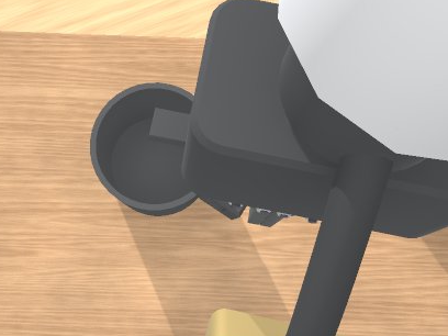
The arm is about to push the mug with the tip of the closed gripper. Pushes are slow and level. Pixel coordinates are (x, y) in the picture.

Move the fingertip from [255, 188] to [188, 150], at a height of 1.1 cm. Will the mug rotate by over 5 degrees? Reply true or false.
true
